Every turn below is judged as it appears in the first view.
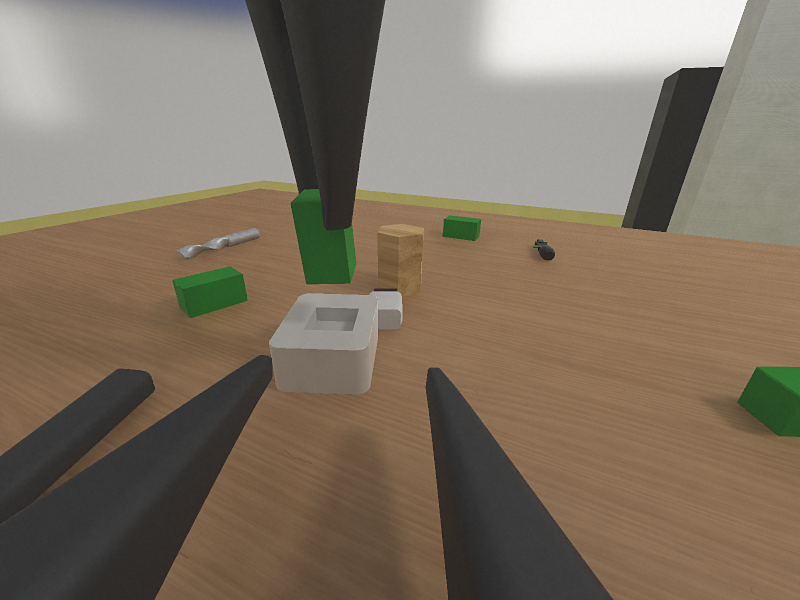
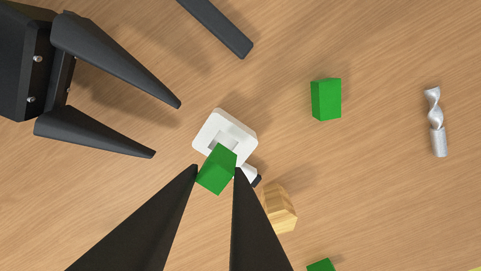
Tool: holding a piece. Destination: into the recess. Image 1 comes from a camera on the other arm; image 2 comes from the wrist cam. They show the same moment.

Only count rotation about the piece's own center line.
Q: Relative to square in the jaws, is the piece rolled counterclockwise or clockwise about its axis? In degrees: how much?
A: 30° clockwise

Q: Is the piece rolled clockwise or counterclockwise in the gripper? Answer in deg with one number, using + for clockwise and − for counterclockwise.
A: 30
